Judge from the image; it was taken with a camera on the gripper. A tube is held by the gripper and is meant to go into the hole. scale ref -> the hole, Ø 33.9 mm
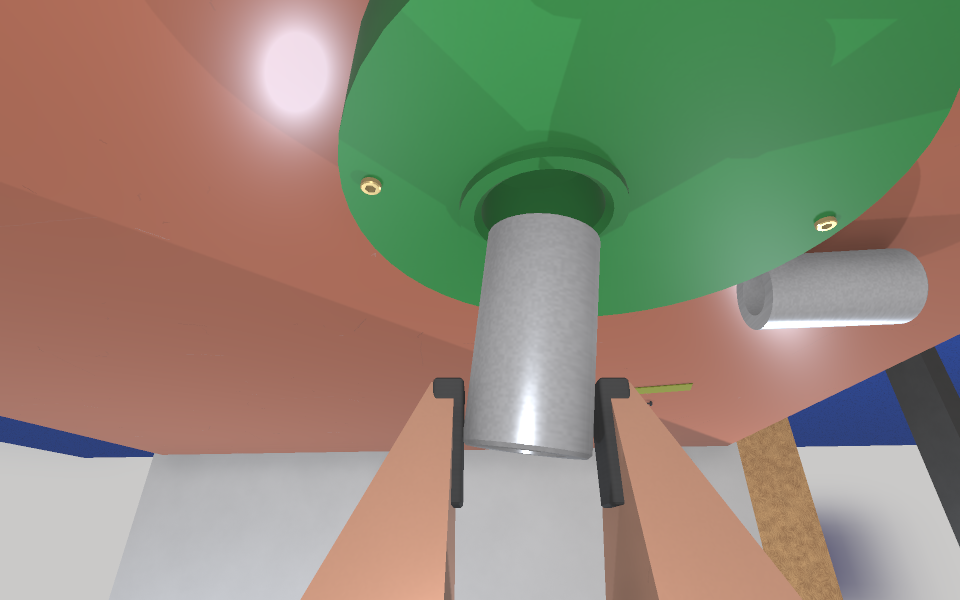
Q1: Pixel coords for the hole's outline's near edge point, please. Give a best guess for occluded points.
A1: [539, 175]
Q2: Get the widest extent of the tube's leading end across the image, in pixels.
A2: 112 px
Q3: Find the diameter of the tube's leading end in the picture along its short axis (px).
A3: 52 px
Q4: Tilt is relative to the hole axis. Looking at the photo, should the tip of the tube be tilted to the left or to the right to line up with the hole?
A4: To the left.
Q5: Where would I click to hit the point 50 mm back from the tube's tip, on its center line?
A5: [528, 424]
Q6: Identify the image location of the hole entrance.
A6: [543, 218]
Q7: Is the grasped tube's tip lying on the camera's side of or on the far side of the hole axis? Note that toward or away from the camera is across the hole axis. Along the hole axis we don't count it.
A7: far side
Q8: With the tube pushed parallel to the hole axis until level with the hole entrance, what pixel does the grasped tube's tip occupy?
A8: [542, 230]
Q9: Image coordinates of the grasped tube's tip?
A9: [543, 242]
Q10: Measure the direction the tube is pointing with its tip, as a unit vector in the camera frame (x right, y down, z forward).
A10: [0.12, -0.93, 0.33]
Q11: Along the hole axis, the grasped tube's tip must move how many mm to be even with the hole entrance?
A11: 4.1 mm
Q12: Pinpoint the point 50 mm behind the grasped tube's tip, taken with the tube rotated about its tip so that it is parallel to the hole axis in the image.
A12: [556, 421]
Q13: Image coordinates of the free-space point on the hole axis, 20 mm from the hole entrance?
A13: [547, 281]
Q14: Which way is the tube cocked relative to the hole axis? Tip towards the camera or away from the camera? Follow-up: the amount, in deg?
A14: towards, 7°
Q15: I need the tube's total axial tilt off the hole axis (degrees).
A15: 10°
